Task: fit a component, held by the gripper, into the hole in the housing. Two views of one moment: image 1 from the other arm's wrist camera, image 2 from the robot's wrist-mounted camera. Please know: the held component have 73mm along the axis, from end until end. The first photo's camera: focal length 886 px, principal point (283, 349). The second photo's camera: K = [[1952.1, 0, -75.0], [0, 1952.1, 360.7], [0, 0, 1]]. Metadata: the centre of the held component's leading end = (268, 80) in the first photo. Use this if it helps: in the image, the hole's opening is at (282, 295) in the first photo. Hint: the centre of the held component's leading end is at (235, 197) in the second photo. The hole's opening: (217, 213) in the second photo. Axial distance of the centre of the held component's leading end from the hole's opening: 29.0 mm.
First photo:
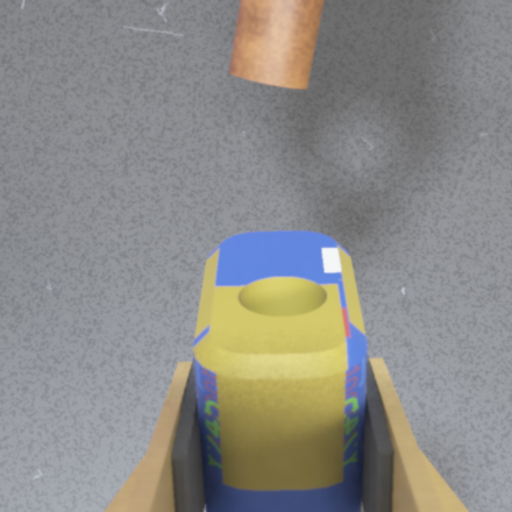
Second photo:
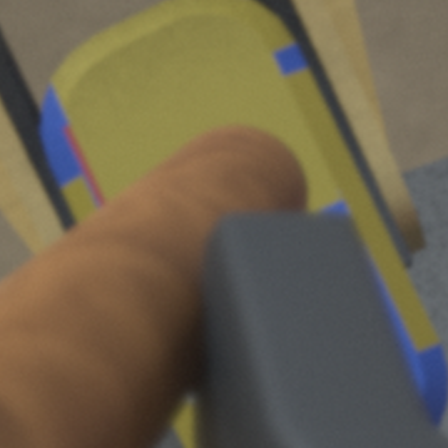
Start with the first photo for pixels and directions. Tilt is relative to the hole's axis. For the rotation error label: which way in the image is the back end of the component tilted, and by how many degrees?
Right, 11.9°
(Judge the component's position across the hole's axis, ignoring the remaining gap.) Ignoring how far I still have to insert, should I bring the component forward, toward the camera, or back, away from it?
I should bring it forward.
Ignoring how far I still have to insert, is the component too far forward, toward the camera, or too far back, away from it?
It's too far back.
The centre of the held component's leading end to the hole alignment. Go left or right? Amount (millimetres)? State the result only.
Right, 1 mm
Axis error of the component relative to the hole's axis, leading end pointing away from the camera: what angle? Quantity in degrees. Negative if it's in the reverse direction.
-7.9
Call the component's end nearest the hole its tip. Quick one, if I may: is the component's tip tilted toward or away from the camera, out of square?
Toward
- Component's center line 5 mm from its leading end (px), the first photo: (275, 37)
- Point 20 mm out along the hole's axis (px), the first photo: (280, 154)
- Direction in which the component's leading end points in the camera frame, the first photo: [-0.19, 0.91, 0.37]
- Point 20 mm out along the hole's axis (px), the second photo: (212, 197)
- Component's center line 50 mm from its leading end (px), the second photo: (76, 365)
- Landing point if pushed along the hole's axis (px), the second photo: (238, 220)
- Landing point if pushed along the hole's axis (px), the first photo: (273, 291)
